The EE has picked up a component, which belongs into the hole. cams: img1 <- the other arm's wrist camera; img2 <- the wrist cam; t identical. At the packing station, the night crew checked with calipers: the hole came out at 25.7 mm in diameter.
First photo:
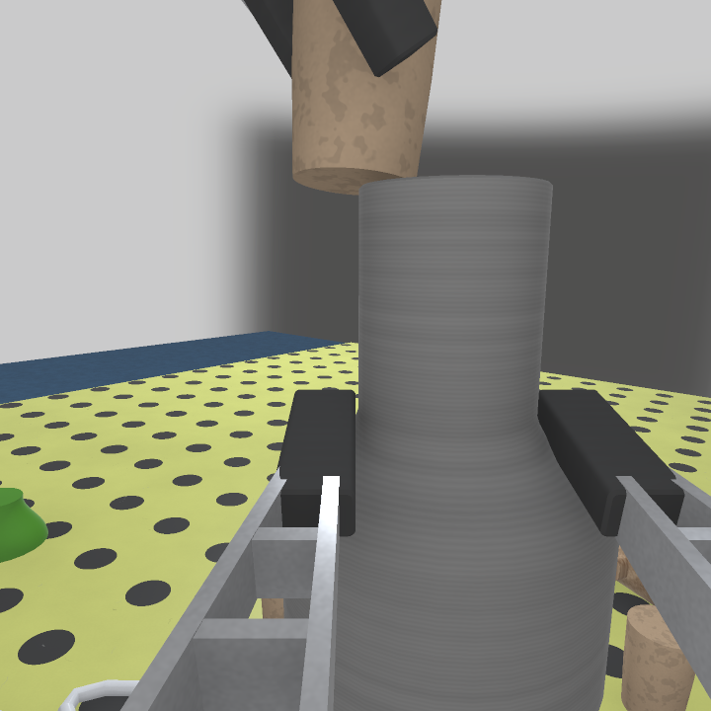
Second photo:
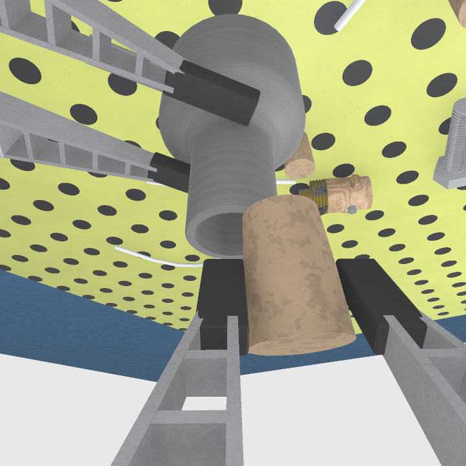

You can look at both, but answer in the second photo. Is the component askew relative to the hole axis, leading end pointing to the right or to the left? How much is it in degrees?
left, 3.7°
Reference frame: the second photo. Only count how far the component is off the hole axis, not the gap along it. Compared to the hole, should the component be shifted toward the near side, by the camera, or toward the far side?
Toward the far side, 12 mm.
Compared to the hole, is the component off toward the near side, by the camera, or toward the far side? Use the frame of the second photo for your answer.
Toward the near side, 12 mm.
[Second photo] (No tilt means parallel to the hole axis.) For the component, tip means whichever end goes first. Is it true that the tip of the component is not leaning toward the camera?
No
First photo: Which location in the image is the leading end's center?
(354,183)
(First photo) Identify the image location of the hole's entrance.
(453,186)
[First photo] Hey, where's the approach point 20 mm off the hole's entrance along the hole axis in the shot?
(457,57)
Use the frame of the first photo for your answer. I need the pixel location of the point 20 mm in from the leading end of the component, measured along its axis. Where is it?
(362,70)
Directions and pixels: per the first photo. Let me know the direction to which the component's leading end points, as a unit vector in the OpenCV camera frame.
[-0.08, 0.99, 0.10]
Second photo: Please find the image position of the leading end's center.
(279,216)
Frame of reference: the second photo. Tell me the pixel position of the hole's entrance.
(233,236)
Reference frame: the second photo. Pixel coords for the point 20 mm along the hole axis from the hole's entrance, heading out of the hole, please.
(233,291)
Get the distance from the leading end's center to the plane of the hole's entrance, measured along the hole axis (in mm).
2 mm
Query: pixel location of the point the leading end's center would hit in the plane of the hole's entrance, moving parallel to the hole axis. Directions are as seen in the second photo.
(279,211)
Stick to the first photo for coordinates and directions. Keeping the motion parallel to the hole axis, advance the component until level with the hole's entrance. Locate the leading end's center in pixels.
(354,191)
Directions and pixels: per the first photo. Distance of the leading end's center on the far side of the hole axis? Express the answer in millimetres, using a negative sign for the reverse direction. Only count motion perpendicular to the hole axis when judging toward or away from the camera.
8
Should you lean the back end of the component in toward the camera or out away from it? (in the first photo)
toward
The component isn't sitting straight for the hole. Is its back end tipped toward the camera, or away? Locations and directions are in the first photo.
Away
